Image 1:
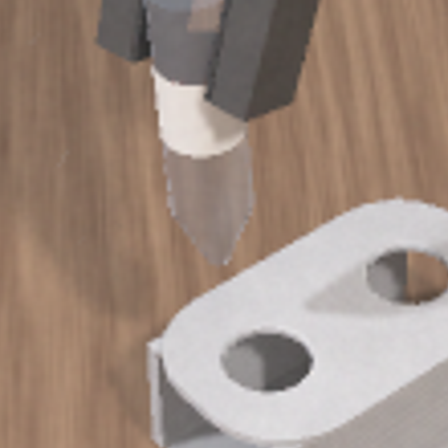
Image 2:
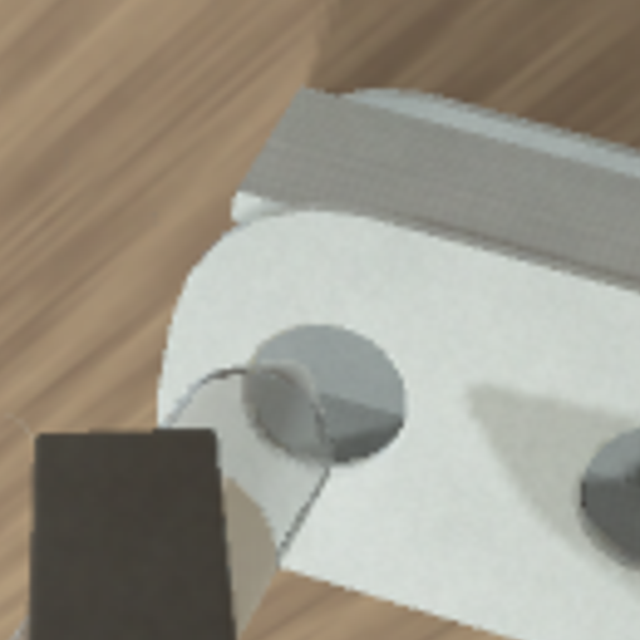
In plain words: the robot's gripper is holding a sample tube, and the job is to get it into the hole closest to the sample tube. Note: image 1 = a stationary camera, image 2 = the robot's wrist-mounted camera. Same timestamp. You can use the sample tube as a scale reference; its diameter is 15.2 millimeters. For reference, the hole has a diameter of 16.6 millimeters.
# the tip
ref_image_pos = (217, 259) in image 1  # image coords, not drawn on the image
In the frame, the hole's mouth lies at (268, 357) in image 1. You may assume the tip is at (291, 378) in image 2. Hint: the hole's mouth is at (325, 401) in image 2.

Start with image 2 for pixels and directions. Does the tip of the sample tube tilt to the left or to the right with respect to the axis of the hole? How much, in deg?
3 degrees right
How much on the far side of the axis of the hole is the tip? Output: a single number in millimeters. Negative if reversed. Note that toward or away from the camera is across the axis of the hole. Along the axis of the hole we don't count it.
-11.6
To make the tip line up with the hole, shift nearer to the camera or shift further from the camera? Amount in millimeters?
11.6 mm further
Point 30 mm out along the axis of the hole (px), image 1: (267, 238)
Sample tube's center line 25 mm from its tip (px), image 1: (207, 155)
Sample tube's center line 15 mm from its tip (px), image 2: (245, 452)
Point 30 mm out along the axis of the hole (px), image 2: (249, 559)
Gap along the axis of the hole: 17.4 mm
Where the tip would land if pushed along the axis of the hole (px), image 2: (335, 292)
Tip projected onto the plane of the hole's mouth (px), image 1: (219, 326)
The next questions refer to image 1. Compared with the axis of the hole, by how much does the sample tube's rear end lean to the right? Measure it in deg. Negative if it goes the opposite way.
-3
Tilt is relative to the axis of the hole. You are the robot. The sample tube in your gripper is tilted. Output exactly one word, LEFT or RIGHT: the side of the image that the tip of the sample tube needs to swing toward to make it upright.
LEFT
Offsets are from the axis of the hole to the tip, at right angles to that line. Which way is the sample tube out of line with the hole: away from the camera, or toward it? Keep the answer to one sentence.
It is out of line away from the camera.
